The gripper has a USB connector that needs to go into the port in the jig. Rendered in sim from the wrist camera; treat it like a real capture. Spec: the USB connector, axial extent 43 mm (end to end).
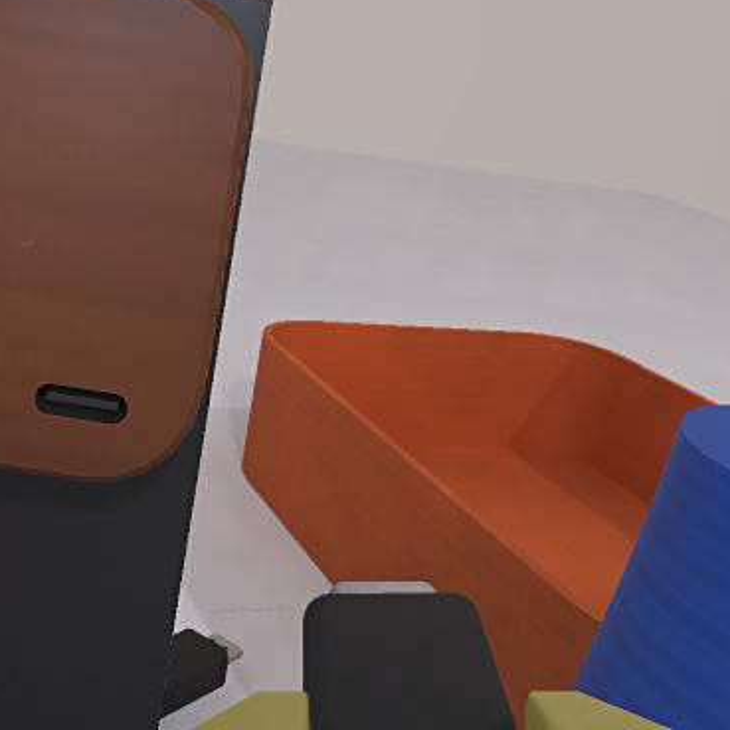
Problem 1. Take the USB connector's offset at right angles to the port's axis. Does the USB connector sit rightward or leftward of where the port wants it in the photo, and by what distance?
Rightward, 27 mm

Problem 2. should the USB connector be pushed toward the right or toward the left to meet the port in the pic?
toward the left

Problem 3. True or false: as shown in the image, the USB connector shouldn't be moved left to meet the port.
False

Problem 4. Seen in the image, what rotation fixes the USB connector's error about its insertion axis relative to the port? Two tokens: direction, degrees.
clockwise 9

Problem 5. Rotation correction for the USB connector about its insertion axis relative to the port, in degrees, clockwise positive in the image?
+9

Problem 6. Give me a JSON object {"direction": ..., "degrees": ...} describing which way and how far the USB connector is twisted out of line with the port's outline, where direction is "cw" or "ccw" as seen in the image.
{"direction": "ccw", "degrees": 9}

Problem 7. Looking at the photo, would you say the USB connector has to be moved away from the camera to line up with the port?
No

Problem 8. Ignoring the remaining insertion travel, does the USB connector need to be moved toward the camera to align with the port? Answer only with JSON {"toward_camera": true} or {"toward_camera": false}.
{"toward_camera": true}
